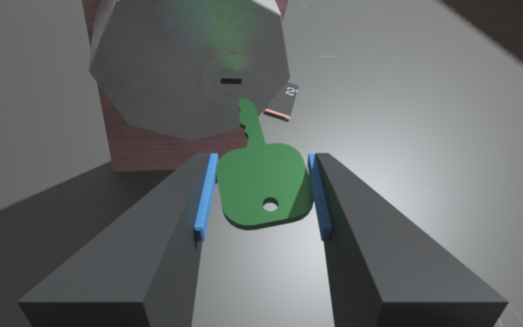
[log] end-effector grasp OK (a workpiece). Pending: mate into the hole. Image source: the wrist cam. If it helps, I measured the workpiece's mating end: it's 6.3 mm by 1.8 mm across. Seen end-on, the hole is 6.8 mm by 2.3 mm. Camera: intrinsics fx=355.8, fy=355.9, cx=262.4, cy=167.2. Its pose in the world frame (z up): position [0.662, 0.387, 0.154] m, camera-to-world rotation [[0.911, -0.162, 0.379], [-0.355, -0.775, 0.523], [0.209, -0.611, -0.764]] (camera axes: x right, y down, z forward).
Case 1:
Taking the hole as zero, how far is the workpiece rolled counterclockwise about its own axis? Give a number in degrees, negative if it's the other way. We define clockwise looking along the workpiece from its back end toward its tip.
12
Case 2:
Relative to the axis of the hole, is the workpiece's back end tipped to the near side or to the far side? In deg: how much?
0°
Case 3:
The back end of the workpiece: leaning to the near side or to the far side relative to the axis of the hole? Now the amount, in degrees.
0°
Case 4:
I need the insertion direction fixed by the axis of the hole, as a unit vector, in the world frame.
[0.15, 0.99, 0.00]
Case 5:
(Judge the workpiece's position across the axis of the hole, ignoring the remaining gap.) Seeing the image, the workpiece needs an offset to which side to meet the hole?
The left
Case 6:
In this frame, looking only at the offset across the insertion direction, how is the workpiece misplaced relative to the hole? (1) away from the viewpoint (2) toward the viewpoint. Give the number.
1
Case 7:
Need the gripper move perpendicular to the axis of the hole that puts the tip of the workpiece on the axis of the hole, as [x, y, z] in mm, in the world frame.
[-2.4, 0.4, 1.0]
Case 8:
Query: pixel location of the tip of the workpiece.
(242, 100)
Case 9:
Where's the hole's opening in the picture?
(231, 81)
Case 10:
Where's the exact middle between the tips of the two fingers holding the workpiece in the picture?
(262, 158)
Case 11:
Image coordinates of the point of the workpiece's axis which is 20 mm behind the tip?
(255, 149)
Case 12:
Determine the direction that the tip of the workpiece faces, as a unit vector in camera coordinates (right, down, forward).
[-0.21, -0.79, 0.57]
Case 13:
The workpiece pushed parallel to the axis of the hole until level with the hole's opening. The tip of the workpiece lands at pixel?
(237, 83)
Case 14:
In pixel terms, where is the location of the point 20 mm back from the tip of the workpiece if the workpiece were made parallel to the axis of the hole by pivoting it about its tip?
(255, 149)
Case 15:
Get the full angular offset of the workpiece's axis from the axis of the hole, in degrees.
0
